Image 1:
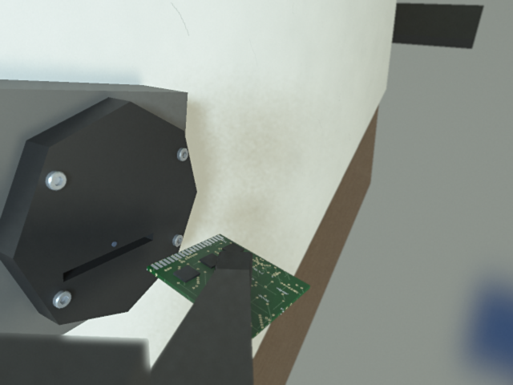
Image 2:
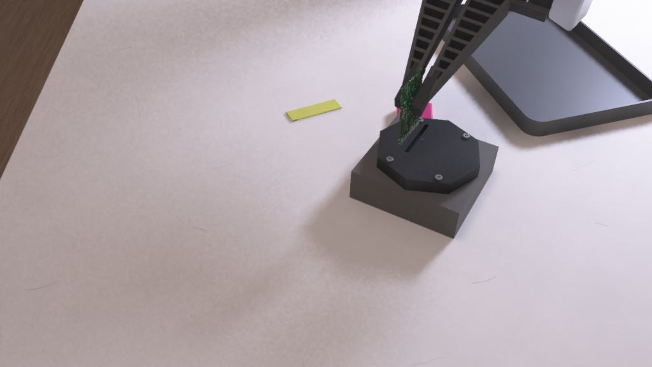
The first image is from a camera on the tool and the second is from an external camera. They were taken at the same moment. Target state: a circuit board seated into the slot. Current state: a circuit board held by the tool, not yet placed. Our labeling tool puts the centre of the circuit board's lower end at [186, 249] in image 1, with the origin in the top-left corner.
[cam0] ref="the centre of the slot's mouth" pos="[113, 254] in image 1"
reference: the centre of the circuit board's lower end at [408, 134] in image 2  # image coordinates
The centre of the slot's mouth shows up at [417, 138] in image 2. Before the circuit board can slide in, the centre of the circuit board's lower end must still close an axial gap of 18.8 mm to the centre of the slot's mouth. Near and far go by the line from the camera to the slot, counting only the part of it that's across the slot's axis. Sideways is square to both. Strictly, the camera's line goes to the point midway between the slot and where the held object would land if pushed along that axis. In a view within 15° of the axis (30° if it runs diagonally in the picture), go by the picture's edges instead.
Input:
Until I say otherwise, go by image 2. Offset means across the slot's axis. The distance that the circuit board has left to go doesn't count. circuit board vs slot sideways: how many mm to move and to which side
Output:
7.2 mm, right
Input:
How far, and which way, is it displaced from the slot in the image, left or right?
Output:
7.2 mm left
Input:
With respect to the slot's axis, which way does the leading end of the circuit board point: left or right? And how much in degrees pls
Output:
4° right
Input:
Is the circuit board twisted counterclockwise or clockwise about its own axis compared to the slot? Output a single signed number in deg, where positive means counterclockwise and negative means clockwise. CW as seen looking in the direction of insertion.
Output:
2
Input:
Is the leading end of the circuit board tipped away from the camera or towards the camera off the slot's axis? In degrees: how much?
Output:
9° towards
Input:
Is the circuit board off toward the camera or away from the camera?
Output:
toward the camera
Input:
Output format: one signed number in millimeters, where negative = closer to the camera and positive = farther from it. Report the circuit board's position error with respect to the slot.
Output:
-20.8
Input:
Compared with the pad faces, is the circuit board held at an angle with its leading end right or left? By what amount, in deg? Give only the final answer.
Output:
11° right
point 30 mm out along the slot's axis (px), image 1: [173, 280]
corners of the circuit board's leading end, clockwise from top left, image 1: [147, 265], [219, 233], [218, 236], [146, 269]
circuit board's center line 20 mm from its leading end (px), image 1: [221, 272]
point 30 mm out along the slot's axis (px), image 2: [421, 109]
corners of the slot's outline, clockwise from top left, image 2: [425, 123], [429, 125], [408, 152], [404, 151]
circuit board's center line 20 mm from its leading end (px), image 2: [410, 112]
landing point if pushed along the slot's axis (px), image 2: [406, 152]
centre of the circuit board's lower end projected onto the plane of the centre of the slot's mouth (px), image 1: [153, 236]
